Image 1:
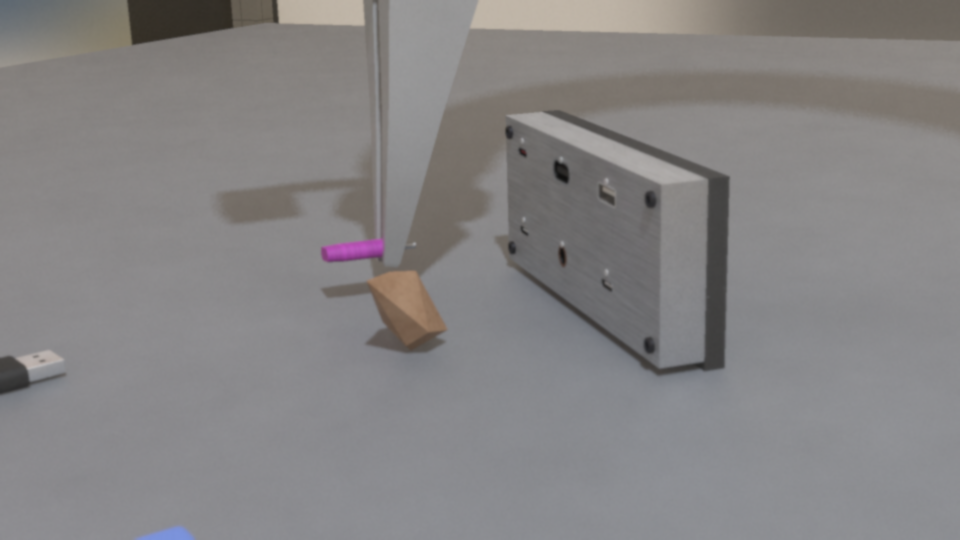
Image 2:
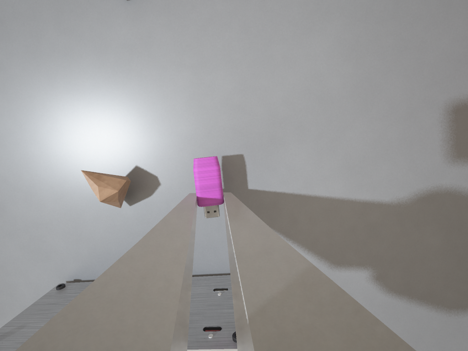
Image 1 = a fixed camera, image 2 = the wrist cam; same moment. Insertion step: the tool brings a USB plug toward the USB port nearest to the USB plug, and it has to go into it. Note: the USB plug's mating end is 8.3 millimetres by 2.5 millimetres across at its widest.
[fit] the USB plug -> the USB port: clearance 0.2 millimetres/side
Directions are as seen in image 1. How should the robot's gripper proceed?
Turn the USB plug 9° clockwise, as seen from its back end. Then slide it straight in.
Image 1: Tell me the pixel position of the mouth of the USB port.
(524, 230)
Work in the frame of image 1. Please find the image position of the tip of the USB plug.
(413, 244)
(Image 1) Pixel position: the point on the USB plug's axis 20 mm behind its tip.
(359, 250)
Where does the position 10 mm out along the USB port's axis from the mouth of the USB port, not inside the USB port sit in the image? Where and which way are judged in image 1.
(499, 233)
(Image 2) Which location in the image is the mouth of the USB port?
(220, 289)
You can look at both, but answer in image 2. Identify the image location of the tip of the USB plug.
(212, 217)
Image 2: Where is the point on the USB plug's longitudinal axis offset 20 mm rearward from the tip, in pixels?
(208, 181)
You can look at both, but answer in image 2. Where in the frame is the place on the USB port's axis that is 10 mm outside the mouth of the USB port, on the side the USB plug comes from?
(218, 273)
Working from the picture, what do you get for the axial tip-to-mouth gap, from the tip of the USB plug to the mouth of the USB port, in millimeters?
43.0
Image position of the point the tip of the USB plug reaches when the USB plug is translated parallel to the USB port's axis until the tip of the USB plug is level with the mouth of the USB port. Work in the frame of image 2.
(220, 289)
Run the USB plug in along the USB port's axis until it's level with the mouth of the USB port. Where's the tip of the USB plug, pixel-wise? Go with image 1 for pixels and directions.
(524, 230)
